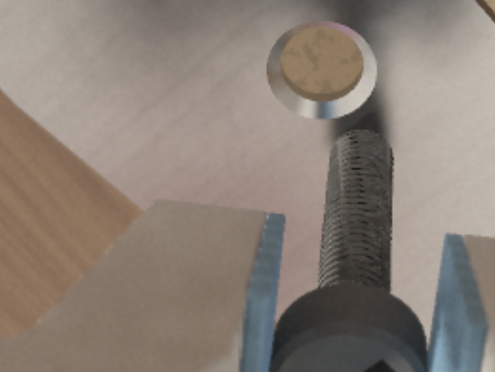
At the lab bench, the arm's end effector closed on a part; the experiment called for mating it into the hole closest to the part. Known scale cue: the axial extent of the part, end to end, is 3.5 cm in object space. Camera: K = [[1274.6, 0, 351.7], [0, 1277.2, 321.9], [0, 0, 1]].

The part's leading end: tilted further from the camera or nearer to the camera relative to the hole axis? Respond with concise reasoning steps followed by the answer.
If it were straight, the part would be seen about 33° from end-on
It's seen about 28° from end-on
Its rear end leans 33 - 28 = 5° nearer to the camera, so its leading end points further from the camera
=> further
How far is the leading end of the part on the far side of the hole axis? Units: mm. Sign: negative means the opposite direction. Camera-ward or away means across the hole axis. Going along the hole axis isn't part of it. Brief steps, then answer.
Leading end at (361, 156), hole at (321, 71)
Gap along the axis ≈ 0.4 mm
Pushed straight in, it lands at (361, 154)
Its miss has a component of 82.4 px further from the camera
Scale that way ≈ 9.63 px/mm
Offset = 82.4 / 9.63 = 8.6 mm
=> 8.6
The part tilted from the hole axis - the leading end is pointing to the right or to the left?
right
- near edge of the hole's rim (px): (321, 33)
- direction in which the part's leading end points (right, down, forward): [0.04, -0.58, 0.81]
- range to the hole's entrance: 11.5 cm
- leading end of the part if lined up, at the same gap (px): (321, 73)
